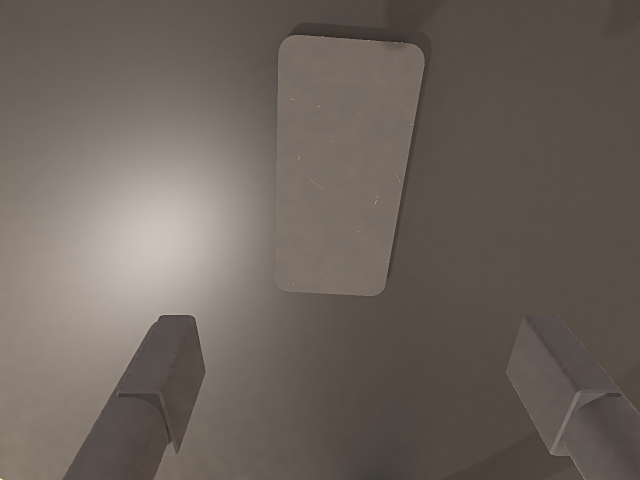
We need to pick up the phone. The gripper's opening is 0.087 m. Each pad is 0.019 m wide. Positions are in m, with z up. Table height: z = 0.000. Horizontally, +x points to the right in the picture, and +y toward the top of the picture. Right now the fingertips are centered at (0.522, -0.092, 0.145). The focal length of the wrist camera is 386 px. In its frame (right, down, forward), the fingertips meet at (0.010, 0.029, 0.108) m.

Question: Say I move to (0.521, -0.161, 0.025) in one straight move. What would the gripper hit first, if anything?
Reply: Nothing
